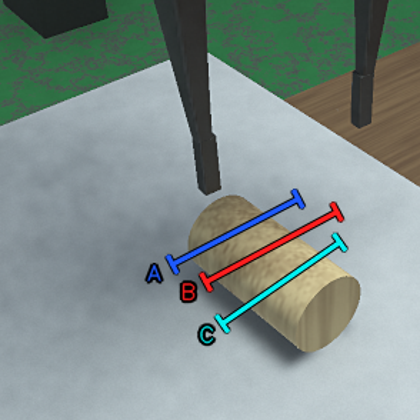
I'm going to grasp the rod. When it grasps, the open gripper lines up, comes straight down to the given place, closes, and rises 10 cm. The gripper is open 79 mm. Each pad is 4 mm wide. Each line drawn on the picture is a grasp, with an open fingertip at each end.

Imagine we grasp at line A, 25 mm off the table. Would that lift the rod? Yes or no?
Yes
